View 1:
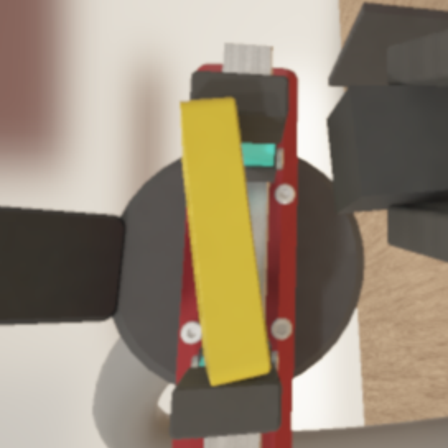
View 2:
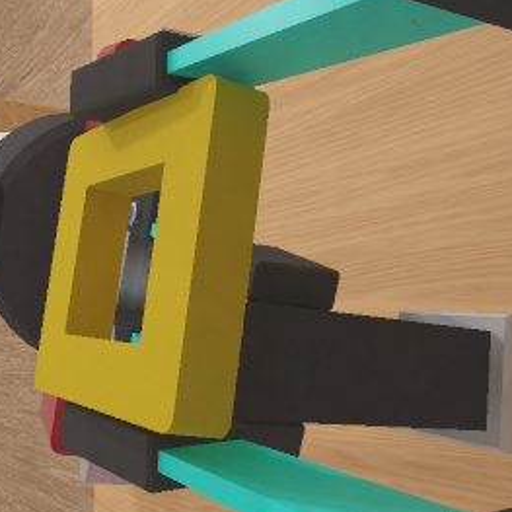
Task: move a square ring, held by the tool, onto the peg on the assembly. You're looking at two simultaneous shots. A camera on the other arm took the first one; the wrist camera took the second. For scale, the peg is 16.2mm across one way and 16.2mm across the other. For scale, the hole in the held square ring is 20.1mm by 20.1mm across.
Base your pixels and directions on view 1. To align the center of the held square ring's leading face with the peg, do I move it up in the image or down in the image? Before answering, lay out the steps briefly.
Leading end at (241, 242), peg at (342, 153)
Gap along the axis ≈ 14.8 mm
Pushed straight on, it lands at (333, 233)
Its miss has a component of 78.7 px down in the image
Scale that way ≈ 6.29 px/mm
Offset = 78.7 / 6.29 = 12.5 mm
Answer: up

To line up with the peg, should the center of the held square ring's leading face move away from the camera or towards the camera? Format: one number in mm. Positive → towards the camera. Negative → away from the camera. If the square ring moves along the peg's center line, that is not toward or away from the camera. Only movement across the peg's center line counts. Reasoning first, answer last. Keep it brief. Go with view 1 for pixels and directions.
View 1: leading end at (241, 242), peg at (342, 153)
View 2: leading end at (159, 266), peg at (201, 354)
Let g be the gap along the axis, d the offset away from view 1's camera, and s the offset downward in view 1
s ≈ 12.5 mm
In view 1 it looks 16.3 mm out along the axis: 0.97 g + 0.25 d - 0.02 s = 16.3
In view 2 it looks 5.8 mm out along the axis: 0.82 g - 0.56 d - 0.11 s = 5.8
Solving: g = 14.8 mm, d = 8.8 mm
Answer: 8.8

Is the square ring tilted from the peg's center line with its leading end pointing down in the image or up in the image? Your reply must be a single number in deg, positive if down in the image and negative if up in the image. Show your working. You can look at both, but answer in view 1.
Leading end at (241, 242)
10 mm back along its center line: (172, 253)
If it were straight, that would be at (172, 249)
The difference has a component of 3.7 px down in the image
At about 6.69 px/mm, that's 3.7 / 6.69 = 0.6 mm
Its rear end leans asin(0.6 / 10) = 3° that way, so its leading end points up in the image
Answer: -3

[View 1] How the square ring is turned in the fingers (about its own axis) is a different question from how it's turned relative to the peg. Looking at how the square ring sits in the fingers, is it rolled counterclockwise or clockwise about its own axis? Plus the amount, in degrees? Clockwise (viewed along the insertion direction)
3 deg counterclockwise
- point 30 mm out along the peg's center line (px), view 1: (125, 164)
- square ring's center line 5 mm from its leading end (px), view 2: (124, 258)
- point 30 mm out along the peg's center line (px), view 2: (6, 337)
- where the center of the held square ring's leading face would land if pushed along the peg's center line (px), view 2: (254, 279)
